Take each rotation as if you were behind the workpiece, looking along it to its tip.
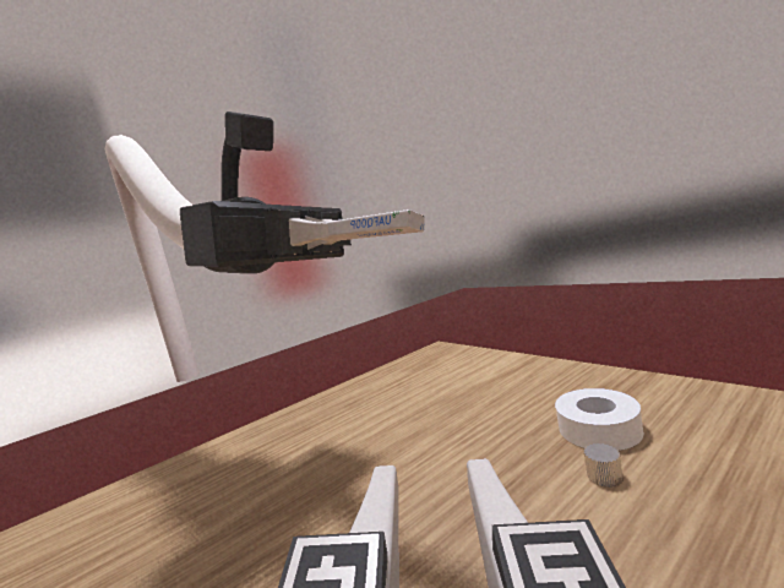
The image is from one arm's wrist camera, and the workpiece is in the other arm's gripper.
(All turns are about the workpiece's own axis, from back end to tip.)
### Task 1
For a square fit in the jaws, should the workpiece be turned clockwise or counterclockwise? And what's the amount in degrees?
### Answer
10.9° clockwise
